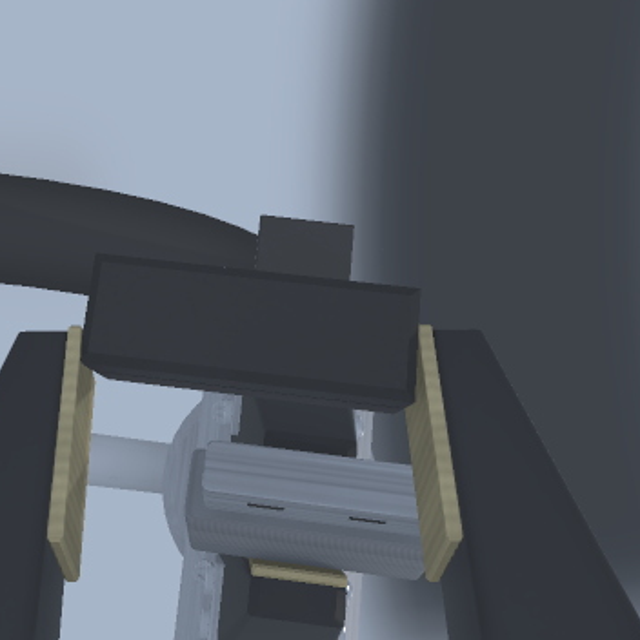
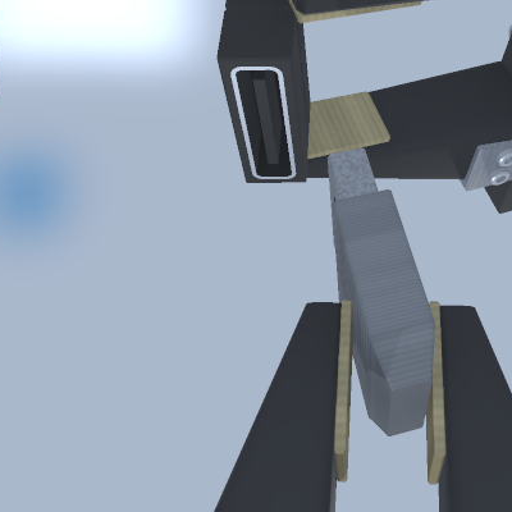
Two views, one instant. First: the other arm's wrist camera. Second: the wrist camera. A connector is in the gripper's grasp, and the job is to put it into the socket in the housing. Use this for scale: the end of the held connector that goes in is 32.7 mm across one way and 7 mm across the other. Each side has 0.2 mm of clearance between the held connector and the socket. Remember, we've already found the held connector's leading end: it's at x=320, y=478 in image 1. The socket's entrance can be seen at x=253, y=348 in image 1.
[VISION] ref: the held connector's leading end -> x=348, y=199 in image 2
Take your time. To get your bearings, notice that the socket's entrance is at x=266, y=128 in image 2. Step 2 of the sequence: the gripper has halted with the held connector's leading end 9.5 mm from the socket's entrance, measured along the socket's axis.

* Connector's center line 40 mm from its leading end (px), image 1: x=304, y=537
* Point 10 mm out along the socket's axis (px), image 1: x=255, y=356
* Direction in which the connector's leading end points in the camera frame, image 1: [-0.02, -0.56, -0.83]
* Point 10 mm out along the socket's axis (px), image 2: x=262, y=171
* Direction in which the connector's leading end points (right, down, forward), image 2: [-0.25, -0.76, 0.60]
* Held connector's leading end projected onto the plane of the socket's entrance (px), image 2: x=348, y=160
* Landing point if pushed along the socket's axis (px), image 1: x=323, y=479

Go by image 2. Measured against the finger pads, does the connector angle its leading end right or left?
Left

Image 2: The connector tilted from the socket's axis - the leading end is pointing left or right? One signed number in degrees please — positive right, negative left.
-14

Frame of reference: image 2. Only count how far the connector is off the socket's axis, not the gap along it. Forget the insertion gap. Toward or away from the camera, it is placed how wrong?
Too far away from the camera

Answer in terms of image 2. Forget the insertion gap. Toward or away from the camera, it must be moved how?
Toward the camera

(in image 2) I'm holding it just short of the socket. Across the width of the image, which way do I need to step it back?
To the left.

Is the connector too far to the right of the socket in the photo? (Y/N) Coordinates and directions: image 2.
Y

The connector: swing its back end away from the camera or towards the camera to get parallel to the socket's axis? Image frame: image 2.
Away

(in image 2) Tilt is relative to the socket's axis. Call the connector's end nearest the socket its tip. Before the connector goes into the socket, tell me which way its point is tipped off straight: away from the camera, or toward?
Away
